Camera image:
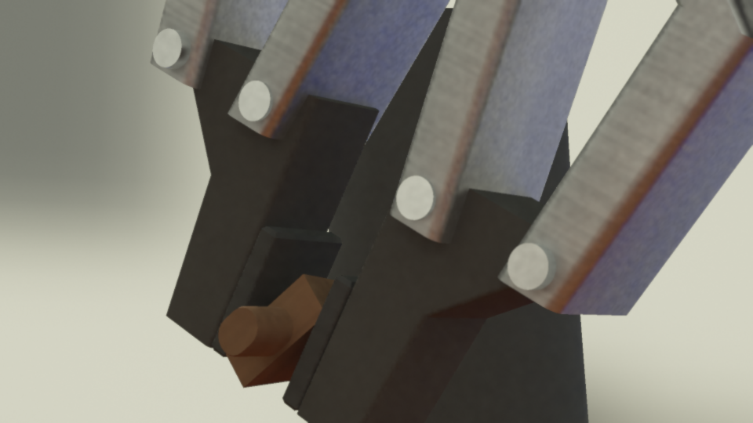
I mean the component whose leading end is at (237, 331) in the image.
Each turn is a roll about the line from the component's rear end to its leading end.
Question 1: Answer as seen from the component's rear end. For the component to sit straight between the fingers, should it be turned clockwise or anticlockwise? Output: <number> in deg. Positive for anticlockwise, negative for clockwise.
-26
